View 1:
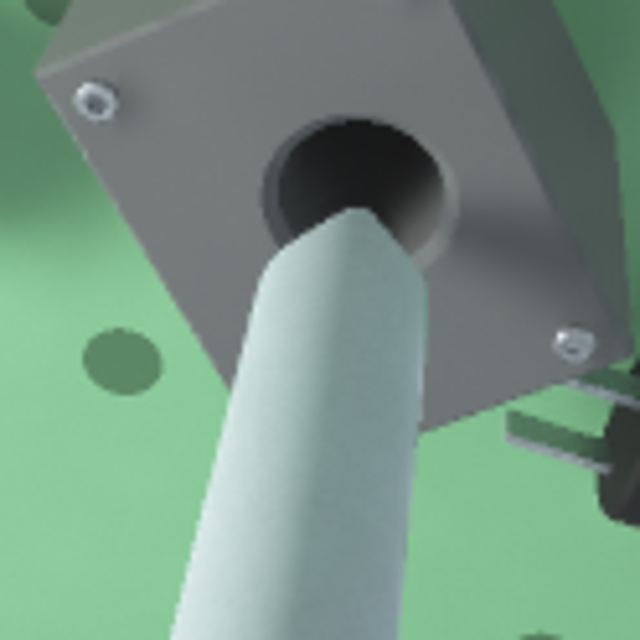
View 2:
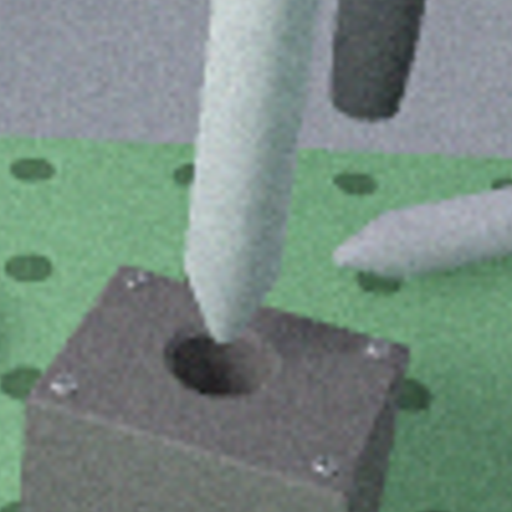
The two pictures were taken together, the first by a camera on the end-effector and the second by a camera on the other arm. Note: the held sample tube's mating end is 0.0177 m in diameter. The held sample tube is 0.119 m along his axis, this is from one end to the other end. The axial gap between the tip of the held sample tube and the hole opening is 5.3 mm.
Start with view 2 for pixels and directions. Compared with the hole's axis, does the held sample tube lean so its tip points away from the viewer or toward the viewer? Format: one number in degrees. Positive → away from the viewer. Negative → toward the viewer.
0
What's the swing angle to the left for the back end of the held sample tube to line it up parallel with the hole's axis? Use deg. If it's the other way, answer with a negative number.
0
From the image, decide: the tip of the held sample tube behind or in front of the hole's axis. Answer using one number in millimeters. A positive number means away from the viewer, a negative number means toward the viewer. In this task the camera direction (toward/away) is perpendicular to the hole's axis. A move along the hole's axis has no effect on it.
0
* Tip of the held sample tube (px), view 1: (357, 224)
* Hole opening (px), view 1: (360, 202)
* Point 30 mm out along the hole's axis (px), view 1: (334, 355)
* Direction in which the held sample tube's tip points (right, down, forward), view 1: [0.00, -0.44, 0.90]
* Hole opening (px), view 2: (221, 358)
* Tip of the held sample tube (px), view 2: (223, 335)
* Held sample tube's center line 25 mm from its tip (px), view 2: (237, 228)
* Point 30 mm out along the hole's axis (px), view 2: (237, 230)
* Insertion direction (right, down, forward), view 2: [-0.09, 0.84, 0.54]
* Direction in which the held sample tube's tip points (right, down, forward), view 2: [-0.09, 0.84, 0.54]
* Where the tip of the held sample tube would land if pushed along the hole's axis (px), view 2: (221, 357)
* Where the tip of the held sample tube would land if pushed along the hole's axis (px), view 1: (361, 200)
